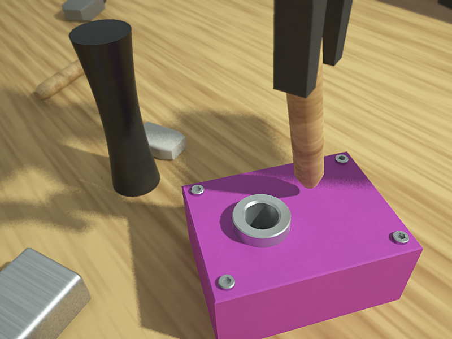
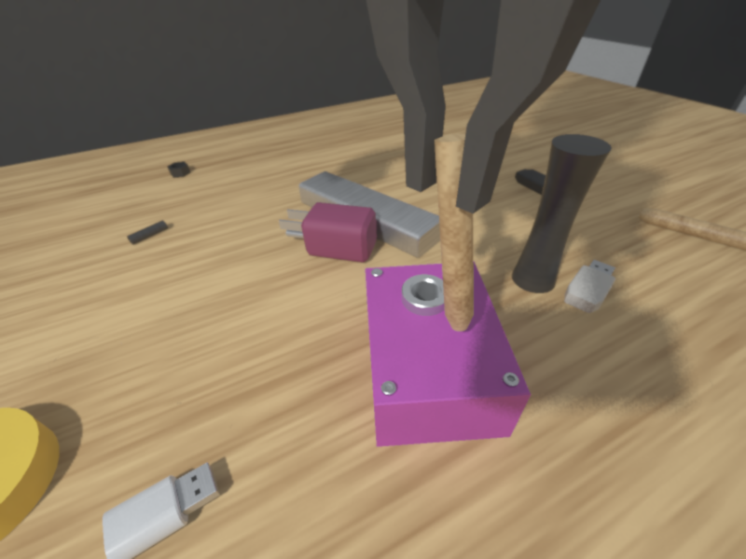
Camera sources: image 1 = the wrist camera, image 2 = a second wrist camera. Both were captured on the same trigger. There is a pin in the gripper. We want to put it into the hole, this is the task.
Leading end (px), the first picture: (309, 182)
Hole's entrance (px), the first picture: (261, 214)
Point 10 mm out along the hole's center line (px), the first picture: (262, 194)
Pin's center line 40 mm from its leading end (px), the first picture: (305, 103)
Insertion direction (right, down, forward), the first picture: [0.03, 0.74, 0.67]
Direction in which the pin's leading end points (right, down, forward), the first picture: [0.19, 0.62, 0.76]
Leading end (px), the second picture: (459, 326)
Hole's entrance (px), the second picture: (425, 289)
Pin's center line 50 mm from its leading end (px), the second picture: (455, 202)
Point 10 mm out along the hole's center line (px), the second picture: (427, 272)
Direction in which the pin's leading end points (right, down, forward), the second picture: [0.15, 0.85, 0.51]
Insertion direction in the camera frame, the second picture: [0.03, 0.74, 0.67]
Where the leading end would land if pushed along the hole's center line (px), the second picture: (459, 327)
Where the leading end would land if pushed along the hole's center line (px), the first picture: (309, 183)
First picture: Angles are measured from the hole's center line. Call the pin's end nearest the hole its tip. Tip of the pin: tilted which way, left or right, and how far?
8° to the right
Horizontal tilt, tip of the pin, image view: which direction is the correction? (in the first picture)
Left
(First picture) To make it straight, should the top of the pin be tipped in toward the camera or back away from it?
It should be tipped 10 degrees back away from the camera.
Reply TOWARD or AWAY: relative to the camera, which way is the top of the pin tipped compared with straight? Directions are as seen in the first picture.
TOWARD
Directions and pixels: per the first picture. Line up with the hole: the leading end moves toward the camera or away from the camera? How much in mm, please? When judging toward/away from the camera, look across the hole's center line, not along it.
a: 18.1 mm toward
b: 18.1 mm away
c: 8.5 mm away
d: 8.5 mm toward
a
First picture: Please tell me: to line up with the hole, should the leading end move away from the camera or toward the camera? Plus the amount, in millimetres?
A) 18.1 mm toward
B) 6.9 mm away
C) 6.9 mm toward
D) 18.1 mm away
A
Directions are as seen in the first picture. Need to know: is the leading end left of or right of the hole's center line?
Right
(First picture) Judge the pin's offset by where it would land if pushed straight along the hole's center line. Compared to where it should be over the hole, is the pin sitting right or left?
right
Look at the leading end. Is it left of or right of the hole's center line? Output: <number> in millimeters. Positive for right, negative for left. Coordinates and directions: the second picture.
15.4
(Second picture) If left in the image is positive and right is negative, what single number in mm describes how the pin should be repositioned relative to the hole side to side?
+15.4 mm
